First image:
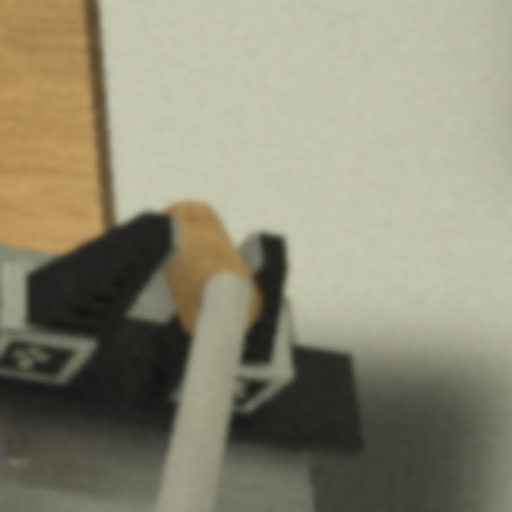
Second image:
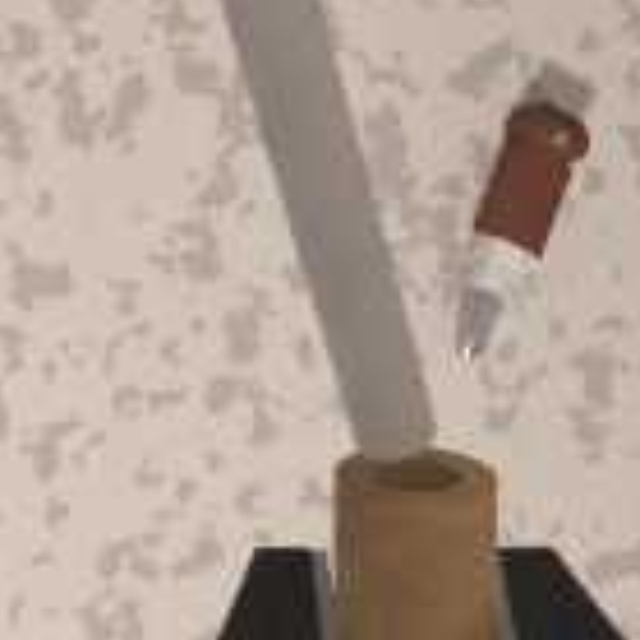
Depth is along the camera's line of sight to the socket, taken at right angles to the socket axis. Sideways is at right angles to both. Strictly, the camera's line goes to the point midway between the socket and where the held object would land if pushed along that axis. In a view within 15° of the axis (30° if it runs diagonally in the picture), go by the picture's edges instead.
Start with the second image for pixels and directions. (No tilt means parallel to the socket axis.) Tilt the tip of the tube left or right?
Left

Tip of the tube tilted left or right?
Right

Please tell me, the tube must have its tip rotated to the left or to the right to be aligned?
To the left.

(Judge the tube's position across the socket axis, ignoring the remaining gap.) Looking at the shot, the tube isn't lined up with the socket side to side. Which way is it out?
Left

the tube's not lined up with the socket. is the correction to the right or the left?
to the right

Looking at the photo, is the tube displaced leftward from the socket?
Yes

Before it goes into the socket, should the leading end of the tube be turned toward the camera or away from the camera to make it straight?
toward

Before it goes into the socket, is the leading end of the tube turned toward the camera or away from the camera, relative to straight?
away

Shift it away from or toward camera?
Toward

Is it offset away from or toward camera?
Away

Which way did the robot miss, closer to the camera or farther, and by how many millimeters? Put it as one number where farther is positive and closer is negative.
+4 mm
